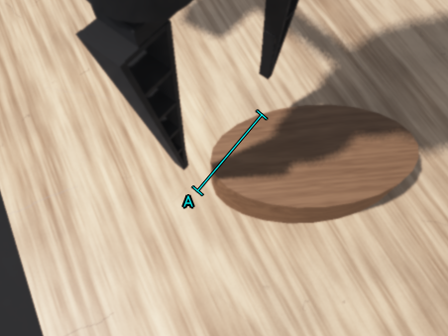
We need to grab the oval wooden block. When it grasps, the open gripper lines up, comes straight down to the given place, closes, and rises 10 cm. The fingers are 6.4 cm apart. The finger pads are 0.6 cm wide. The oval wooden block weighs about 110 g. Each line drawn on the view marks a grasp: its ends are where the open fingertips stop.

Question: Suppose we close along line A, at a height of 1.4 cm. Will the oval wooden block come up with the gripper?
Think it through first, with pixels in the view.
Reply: Open fingertips: [197, 190] and [261, 114]
Way in: clear.
The fingers overlap it by 1.9 cm from their tips.
They meet a corner or a slope.
That's too steep for friction to hold.
Answer: No.
